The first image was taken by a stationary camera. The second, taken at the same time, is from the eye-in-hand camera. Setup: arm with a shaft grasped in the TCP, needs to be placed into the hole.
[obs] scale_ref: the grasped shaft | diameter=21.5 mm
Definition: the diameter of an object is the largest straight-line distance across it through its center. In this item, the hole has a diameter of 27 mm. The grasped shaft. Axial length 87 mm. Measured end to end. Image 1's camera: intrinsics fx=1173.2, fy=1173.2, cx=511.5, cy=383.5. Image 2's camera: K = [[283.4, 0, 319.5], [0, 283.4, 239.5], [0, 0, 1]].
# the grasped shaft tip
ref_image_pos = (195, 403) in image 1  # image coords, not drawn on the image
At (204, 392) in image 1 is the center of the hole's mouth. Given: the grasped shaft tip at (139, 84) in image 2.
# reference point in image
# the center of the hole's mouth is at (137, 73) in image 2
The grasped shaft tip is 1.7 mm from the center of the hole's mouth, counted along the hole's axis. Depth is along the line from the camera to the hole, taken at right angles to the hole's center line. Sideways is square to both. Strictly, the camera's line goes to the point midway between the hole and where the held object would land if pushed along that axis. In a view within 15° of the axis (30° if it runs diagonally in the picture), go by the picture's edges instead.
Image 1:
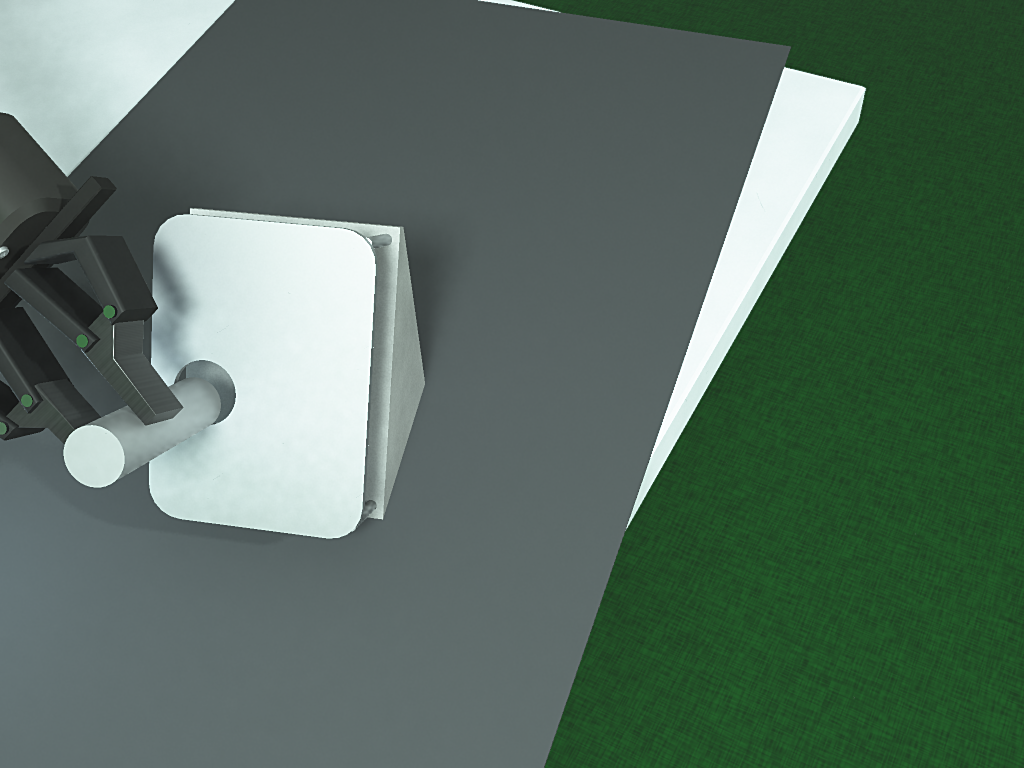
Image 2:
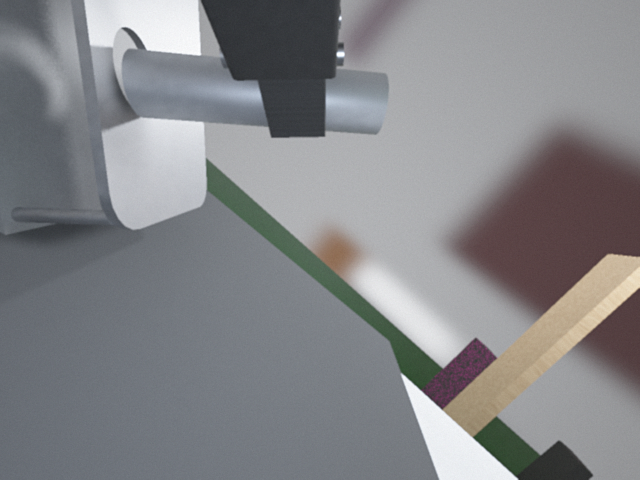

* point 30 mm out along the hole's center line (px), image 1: (171, 407)
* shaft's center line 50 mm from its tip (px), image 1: (141, 431)
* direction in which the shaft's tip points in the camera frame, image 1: [0.13, -0.19, 0.97]
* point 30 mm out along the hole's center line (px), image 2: (223, 79)
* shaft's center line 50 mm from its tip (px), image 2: (282, 97)
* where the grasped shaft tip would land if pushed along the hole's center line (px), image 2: (134, 84)
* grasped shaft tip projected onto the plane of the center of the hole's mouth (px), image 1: (197, 402)
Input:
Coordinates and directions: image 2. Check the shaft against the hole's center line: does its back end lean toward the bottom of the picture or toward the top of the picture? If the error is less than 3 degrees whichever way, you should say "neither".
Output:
neither
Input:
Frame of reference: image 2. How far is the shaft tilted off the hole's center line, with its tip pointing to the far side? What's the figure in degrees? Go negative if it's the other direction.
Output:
-2
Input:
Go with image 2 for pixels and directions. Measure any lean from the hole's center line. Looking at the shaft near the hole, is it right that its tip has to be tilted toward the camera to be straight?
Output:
No
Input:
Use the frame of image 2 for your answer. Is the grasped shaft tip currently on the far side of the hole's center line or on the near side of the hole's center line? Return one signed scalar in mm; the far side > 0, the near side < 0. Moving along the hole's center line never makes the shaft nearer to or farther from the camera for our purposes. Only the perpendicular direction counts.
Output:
-3.9
